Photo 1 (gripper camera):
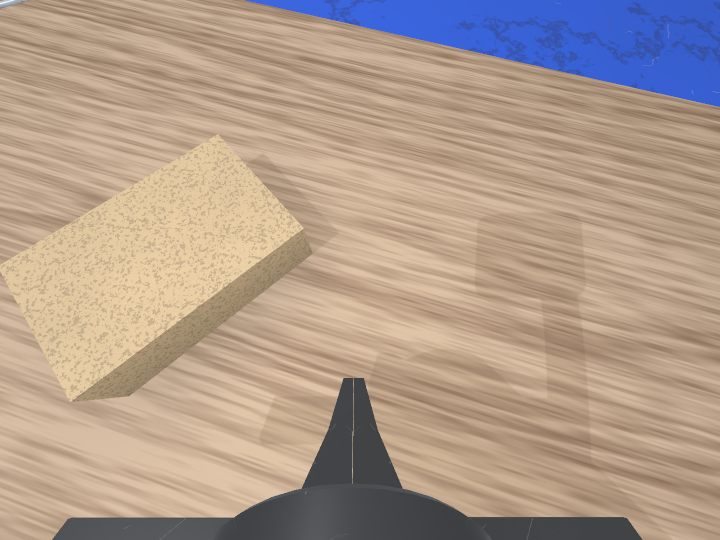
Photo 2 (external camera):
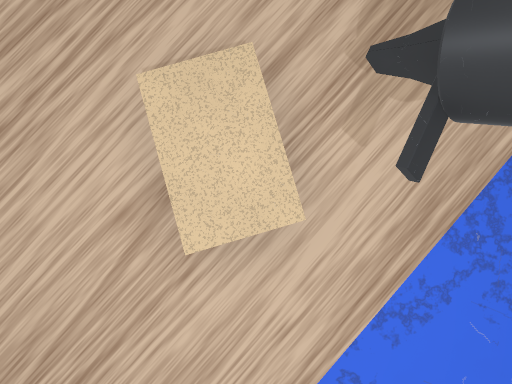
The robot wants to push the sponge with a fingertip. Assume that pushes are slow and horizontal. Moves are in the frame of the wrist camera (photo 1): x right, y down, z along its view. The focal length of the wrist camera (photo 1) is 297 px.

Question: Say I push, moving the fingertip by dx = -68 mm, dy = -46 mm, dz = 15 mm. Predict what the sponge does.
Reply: It slides along with almost no turn.

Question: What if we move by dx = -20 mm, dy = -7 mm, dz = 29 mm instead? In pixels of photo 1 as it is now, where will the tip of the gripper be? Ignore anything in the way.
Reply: [312, 351]
